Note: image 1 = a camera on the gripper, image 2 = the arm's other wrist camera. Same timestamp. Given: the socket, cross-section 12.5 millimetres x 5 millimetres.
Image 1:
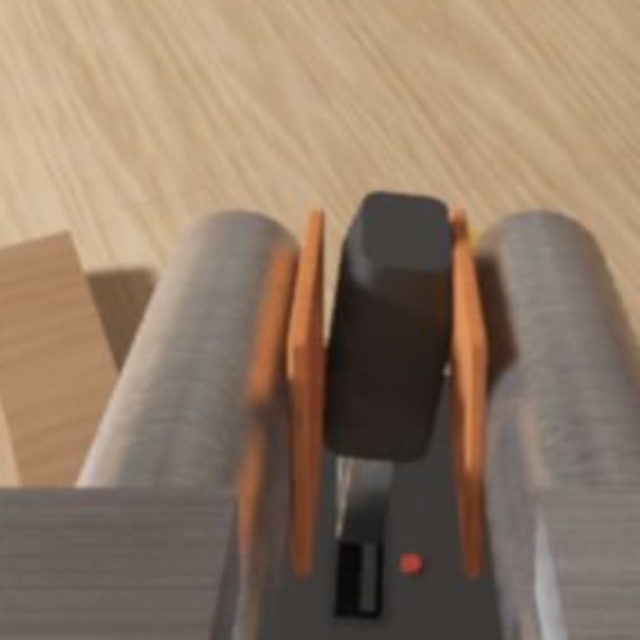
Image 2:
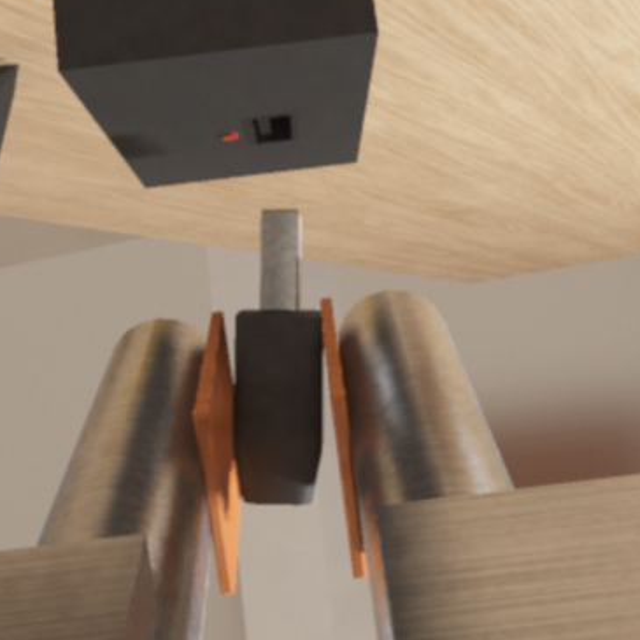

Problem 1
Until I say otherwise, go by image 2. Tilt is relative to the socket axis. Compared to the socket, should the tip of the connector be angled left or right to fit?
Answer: Left.
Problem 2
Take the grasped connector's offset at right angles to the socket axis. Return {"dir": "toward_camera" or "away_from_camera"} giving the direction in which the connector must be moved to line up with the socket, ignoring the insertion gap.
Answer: {"dir": "toward_camera"}
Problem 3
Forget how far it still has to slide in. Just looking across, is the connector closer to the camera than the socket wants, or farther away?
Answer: farther away
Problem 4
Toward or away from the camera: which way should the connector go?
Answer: Toward the camera
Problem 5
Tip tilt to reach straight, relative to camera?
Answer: 7° away from the camera.
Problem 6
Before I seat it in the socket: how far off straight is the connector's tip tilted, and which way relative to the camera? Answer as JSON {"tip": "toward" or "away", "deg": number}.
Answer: {"tip": "toward", "deg": 7}
